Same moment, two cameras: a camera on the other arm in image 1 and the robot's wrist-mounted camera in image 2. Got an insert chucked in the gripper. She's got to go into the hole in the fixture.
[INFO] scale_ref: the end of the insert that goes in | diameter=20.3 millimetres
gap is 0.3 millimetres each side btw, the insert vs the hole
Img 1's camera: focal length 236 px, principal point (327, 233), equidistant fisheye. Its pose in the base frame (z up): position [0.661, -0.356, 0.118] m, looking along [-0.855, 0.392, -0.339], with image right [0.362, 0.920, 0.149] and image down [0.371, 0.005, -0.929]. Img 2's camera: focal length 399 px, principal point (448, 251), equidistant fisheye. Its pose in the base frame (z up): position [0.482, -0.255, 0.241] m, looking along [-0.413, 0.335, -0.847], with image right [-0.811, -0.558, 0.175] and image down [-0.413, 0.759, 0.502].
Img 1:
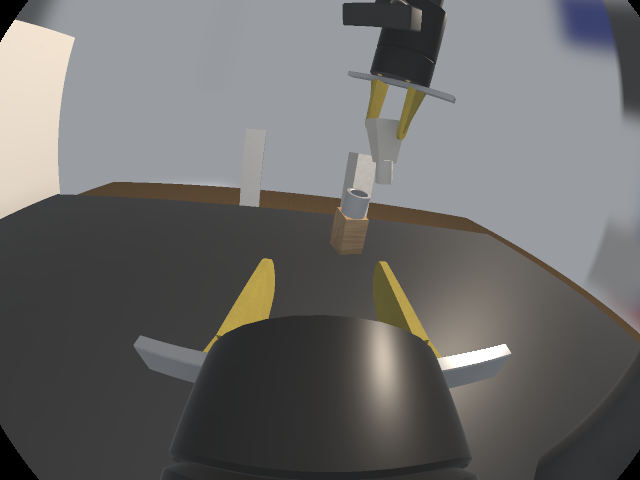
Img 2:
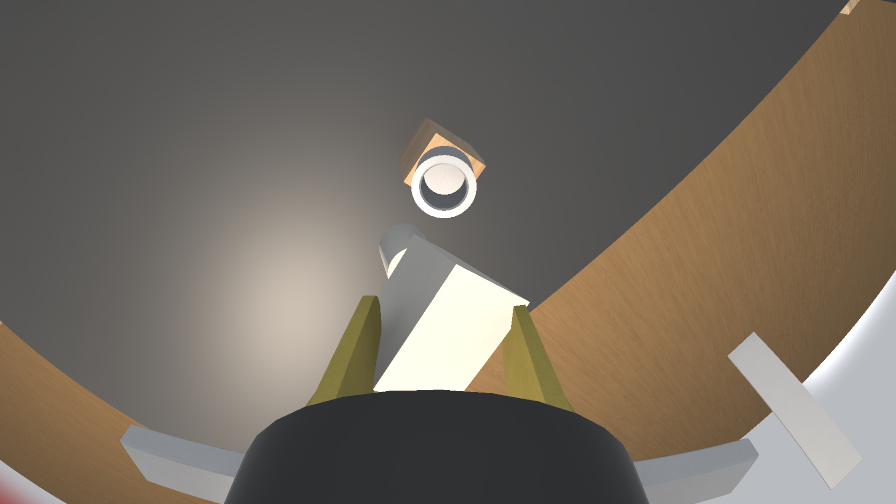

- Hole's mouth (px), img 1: (359, 193)
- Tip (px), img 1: (383, 183)
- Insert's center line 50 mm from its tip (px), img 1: (385, 141)
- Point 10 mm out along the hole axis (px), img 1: (361, 185)
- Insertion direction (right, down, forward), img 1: [-0.22, 0.83, 0.51]
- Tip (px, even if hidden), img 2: (402, 245)
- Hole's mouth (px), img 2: (443, 187)
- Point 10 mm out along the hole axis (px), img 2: (443, 193)
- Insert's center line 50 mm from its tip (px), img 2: (428, 301)
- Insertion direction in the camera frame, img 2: [0.00, -0.40, 0.91]
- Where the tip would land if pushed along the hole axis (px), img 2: (406, 230)
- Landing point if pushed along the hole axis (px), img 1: (379, 196)

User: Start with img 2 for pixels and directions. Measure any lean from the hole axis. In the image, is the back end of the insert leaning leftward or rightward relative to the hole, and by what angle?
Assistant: Rightward, 15°

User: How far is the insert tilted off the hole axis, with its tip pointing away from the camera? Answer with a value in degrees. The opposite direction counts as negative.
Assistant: +4

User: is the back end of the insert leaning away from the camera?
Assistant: no

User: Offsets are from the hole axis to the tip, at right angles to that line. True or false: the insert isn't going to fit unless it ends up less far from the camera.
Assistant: True

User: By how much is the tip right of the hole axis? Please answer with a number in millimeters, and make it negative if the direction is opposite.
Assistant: -13.5

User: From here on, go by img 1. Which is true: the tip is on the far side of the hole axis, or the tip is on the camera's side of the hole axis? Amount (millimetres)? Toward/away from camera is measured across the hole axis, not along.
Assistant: Far side, 12.9 mm
